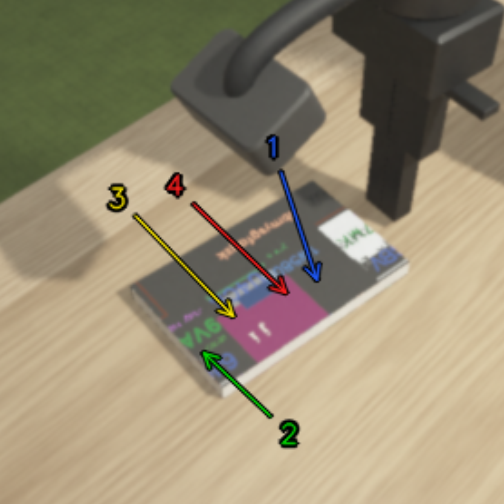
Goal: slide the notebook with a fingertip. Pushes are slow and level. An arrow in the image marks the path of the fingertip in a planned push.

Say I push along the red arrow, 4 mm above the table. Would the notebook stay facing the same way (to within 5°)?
Yes
